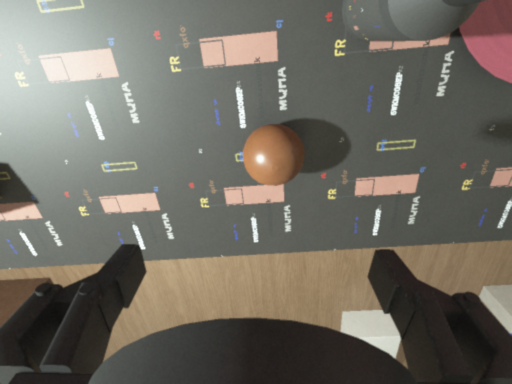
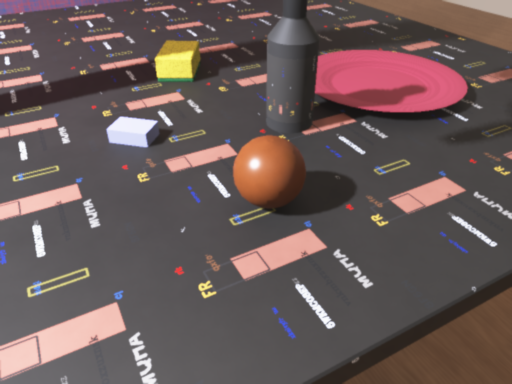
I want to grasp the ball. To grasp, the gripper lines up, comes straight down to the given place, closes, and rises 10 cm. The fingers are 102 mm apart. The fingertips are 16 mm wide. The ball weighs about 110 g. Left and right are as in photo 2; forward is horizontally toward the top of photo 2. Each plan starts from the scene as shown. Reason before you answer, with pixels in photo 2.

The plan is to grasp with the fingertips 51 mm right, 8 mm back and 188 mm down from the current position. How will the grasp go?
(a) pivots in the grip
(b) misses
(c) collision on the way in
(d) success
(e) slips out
Open fingertips: (245, 159) and (337, 138)
Their height above the table: 55 mm
Way in: a finger hits the ball at (246, 157).
Answer: c

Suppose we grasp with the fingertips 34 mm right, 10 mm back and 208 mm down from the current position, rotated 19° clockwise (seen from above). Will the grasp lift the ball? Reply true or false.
Open fingertips: (225, 168) and (325, 165)
Their height above the table: 34 mm
Way in: clear.
The fingers overlap it by 37 mm from their tips.
Width at the pads: 70 mm
Once gripped, the pads press on it head-on.
Weight: about 110 g
Center of mass: (269, 172), 11 mm horizontally from the middle of where it's gripped
The pads can hold that.
Answer: true
